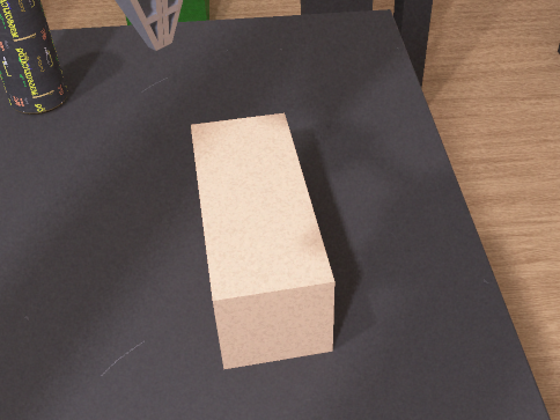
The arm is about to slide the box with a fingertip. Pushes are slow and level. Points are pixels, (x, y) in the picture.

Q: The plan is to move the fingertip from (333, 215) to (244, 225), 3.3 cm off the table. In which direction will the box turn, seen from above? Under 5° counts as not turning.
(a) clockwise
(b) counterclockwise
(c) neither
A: b
